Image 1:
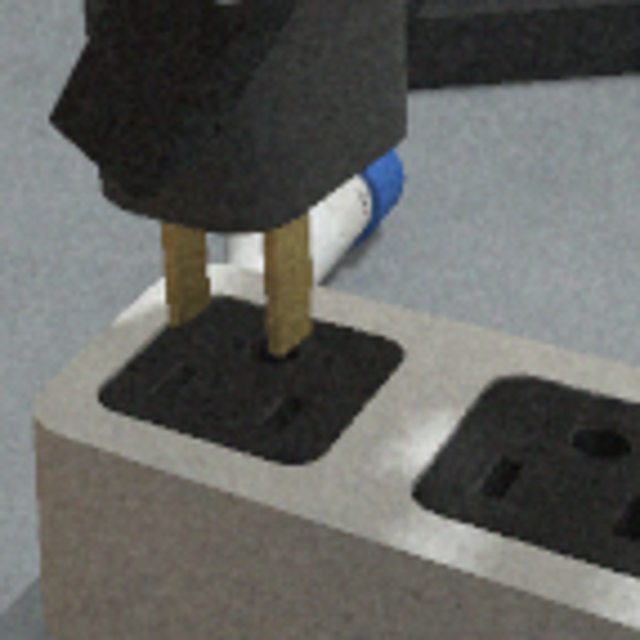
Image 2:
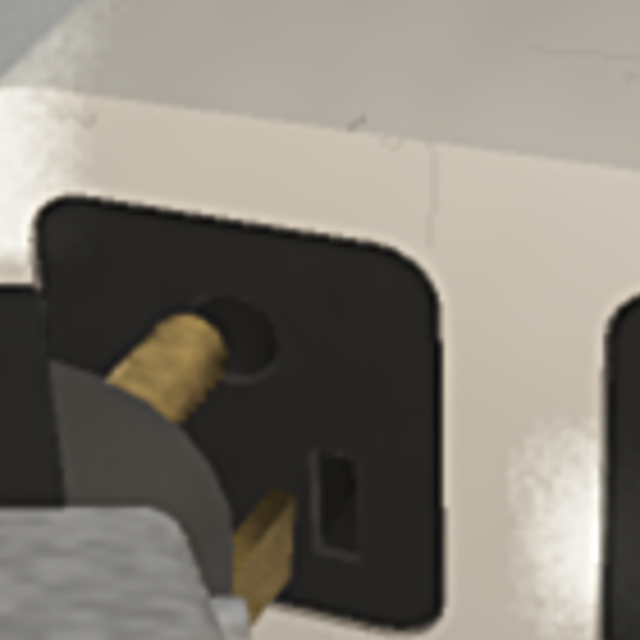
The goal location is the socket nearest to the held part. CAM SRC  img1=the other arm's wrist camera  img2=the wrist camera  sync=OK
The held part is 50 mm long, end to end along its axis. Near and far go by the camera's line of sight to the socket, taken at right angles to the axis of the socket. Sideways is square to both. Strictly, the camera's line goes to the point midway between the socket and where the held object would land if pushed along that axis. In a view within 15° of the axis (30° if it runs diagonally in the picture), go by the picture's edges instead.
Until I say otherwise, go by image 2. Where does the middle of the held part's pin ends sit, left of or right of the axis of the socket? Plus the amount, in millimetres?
1.9 mm left
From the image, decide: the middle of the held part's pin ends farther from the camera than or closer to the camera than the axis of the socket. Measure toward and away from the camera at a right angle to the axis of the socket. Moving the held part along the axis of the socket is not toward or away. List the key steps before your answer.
Image 2: leading end at (191, 426), socket at (235, 419)
Image 1: leading end at (264, 311), socket at (250, 373)
Let g be the gap along the axis, d the offset away from image 2's camera, and s the offset to the right in image 2
s ≈ -1.9 mm
In image 2 it looks 1.9 mm out along the axis: 0.66 g + 0.75 d + 0.01 s = 1.9
In image 1 it looks 6.9 mm out along the axis: 0.84 g - 0.3 d - 0.45 s = 6.9
Solving: g = 6.2 mm, d = -2.9 mm
=> closer
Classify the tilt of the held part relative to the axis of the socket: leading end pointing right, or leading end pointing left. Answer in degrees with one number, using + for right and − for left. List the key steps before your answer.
Leading end at (191, 426)
10 mm back along its center line: (110, 519)
If it were straight, that would be at (121, 522)
The difference has a component of 11.2 px left
At about 17.92 px/mm, that's 11.2 / 17.92 = 0.6 mm
Its back end leans asin(0.6 / 10) = 3° that way, so its leading end points right
=> +3
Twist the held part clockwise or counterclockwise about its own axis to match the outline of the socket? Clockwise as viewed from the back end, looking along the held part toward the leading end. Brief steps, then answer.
Across its leading end, its midline runs from (86, 389) to (300, 465)
Matched to the socket, that would run from (86, 400) to (301, 454)
So it's rolled about 6° clockwise
=> counterclockwise
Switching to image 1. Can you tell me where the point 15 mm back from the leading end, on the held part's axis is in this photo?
(257, 191)
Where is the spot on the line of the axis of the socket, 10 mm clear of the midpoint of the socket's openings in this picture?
(251, 296)
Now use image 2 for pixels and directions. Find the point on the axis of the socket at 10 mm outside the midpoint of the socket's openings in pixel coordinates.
(170, 511)
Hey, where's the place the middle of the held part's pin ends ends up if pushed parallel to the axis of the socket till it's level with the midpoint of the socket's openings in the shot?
(230, 371)
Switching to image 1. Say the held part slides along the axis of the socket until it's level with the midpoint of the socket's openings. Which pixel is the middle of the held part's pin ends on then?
(263, 358)
